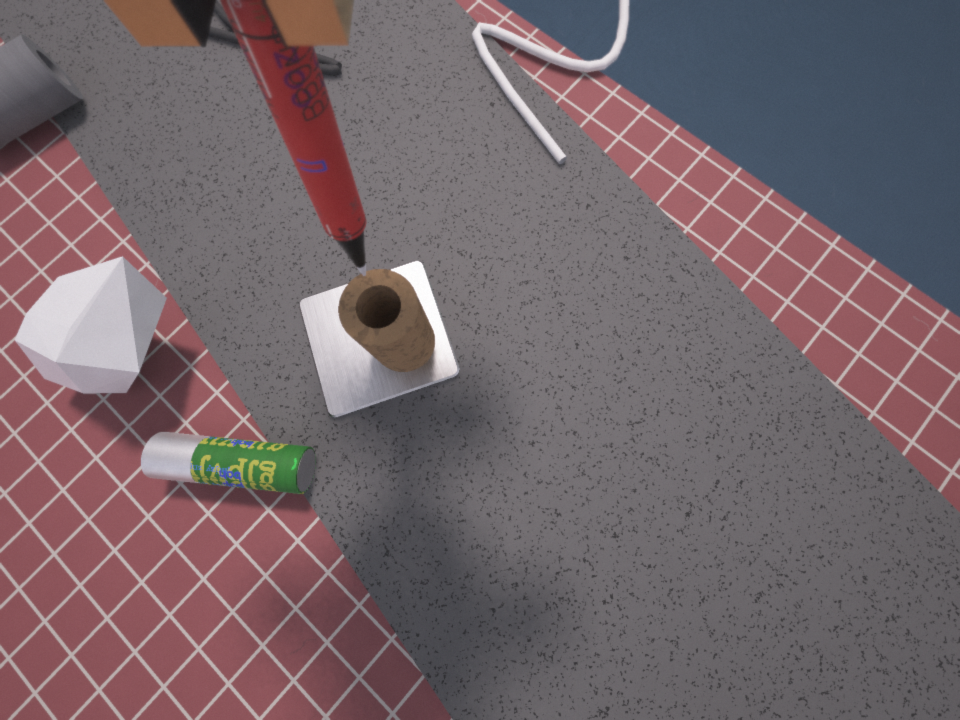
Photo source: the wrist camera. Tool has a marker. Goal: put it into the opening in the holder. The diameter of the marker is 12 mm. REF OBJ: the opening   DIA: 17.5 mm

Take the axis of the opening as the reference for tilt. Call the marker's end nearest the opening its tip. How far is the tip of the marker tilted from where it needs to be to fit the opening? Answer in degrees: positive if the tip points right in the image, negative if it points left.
-4°

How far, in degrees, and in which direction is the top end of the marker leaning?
4° to the right

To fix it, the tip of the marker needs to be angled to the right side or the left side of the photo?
It needs to be angled to the right side.

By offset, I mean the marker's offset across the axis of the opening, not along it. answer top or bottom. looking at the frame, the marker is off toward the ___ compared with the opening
top

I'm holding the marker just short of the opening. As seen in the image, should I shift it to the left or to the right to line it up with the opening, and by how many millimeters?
To the left, 1 mm

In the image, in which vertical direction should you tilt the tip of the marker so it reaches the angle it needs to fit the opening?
Up

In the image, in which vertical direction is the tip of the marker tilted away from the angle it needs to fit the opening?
Down

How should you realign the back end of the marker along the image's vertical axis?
Tilt it down
